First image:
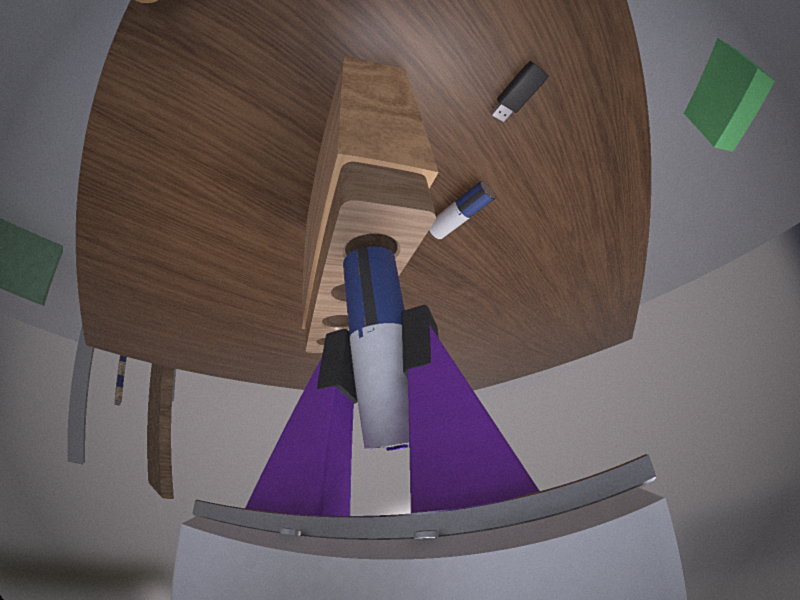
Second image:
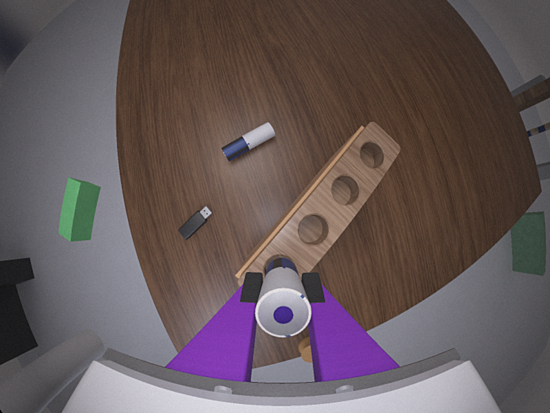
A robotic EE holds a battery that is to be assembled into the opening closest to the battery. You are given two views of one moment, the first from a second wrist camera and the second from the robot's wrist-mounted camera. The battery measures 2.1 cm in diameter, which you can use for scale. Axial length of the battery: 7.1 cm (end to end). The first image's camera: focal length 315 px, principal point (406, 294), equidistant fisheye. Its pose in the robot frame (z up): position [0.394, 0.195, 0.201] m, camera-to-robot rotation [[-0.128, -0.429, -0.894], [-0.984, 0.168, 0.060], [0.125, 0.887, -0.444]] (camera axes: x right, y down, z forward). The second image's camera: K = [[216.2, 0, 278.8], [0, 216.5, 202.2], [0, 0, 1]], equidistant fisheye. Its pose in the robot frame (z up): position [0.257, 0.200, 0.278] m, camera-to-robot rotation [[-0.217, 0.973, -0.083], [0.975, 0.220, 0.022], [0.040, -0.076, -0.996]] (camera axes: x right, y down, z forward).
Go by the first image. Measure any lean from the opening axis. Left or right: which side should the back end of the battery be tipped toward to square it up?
Left
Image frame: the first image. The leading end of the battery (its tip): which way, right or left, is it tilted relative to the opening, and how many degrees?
Left, 3°
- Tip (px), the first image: (369, 261)
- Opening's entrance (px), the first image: (371, 251)
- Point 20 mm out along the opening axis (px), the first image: (375, 295)
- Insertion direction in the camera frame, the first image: [-0.12, -0.89, 0.44]
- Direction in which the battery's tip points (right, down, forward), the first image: [-0.17, -0.88, 0.44]
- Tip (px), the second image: (281, 272)
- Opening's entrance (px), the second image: (279, 270)
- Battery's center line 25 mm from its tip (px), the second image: (282, 282)
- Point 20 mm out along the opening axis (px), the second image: (280, 278)
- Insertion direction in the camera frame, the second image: [-0.04, 0.08, 1.00]
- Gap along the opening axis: 4.5 mm
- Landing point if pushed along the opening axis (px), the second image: (281, 271)
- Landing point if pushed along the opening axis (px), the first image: (368, 252)
